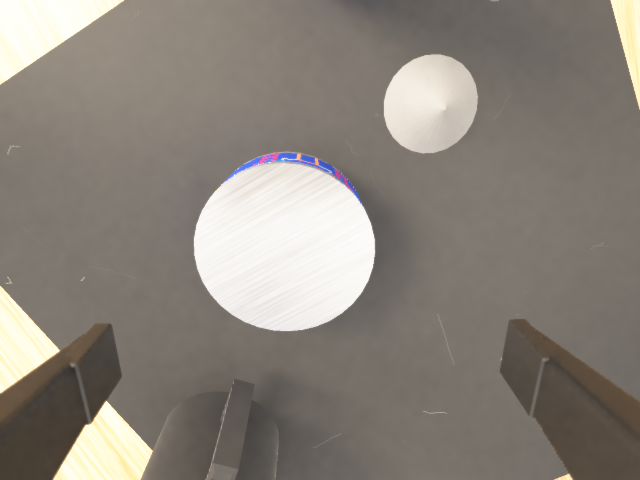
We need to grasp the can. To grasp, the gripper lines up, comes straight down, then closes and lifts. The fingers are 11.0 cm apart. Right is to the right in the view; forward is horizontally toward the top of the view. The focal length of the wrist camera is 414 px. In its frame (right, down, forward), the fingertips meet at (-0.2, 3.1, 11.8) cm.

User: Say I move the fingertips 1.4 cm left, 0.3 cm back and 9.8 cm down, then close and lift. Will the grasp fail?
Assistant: No
